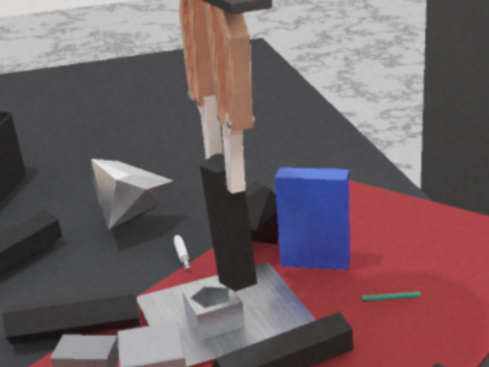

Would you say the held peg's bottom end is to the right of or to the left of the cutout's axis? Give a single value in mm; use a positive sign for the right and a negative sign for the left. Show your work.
Tip at [239, 279], cutout at [211, 295]
Gap along the axis ≈ 10.5 mm
Pushed straight in, it lands at [240, 292]
Its miss has a component of 29.3 px to the right
Scale that way ≈ 1.41 px/mm
Offset = 29.3 / 1.41 = 20.8 mm
=> 20.8
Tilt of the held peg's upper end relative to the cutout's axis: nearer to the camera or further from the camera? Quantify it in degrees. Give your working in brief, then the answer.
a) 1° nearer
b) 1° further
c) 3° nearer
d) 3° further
Tip at [239, 279]
50 mm back along its center line: [230, 219]
If it were straight, that would be at [233, 217]
The difference has a component of 1.6 px nearer to the camera
At about 0.69 px/mm, that's 1.6 / 0.69 = 2.3 mm
Its upper end leans asin(2.3 / 50) = 3° that way, so its tip points further from the camera
=> c
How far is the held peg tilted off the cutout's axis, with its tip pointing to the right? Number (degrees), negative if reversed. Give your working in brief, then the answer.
Tip at [239, 279]
50 mm back along its center line: [230, 219]
If it were straight, that would be at [233, 217]
The difference has a component of 2.7 px to the left
At about 1.48 px/mm, that's 2.7 / 1.48 = 1.8 mm
Its upper end leans asin(1.8 / 50) = 2° that way, so its tip points to the right
=> 2
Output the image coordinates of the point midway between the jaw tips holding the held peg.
[225, 179]
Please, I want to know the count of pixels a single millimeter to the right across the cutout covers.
1.4
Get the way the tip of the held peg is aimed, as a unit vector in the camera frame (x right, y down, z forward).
[0.09, 0.82, 0.56]
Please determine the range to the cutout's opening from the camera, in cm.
58.1 cm
